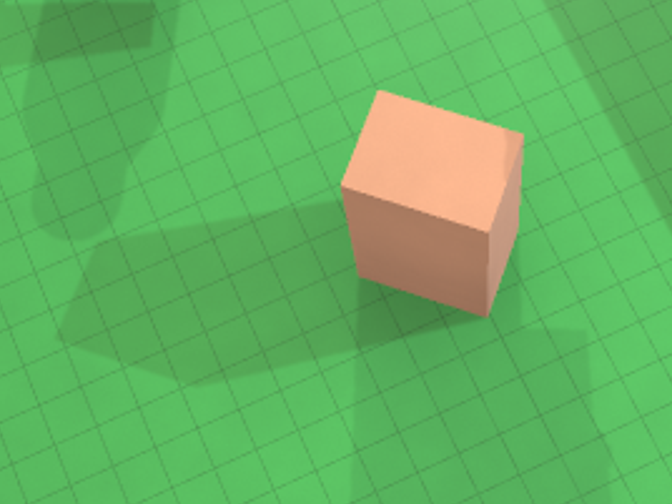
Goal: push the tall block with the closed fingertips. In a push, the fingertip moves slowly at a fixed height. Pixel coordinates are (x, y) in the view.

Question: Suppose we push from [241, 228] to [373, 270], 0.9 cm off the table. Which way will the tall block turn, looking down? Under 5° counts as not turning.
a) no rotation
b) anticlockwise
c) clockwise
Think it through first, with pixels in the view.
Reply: In the view, it goes mostly right.
The center of mass is at [435, 209]. Projected to the push's height, it's at [438, 244].
The push's line passes below the center of mass.
Pushing right, below the center of mass, turns it counterclockwise.
Answer: b
